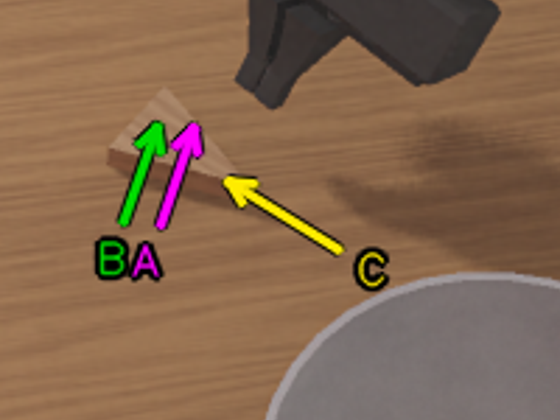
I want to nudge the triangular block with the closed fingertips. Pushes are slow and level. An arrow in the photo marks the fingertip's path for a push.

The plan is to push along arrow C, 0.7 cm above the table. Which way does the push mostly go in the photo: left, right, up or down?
left

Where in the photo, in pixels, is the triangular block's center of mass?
(172, 148)

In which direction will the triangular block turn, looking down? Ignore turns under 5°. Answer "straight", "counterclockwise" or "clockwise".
straight
